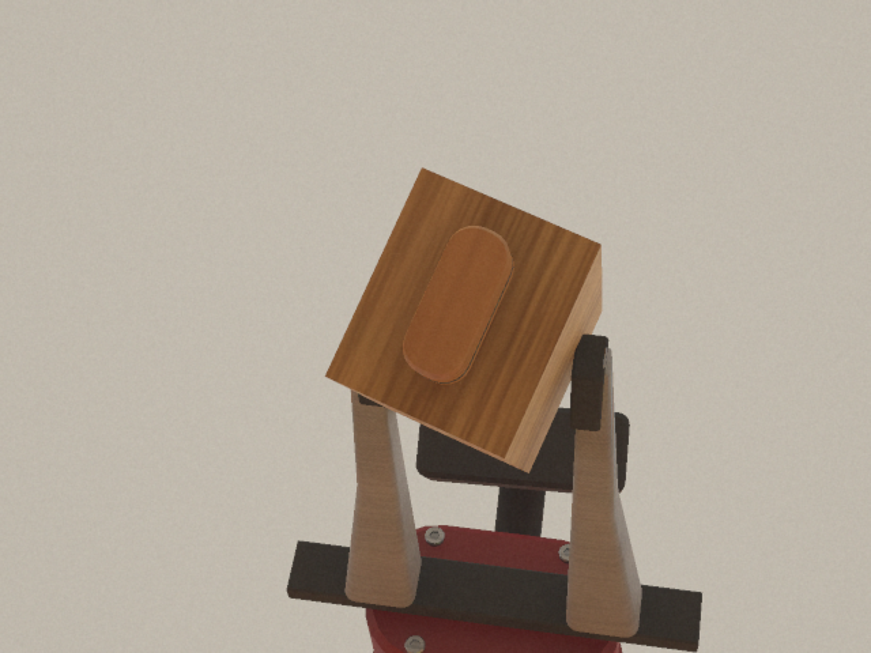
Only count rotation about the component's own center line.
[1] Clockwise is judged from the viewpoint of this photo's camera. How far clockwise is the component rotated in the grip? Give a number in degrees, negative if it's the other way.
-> 17.7
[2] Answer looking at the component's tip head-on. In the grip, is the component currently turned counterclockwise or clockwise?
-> Clockwise
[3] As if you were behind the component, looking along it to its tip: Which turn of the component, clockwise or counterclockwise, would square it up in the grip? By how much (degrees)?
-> Clockwise, 17.7 degrees
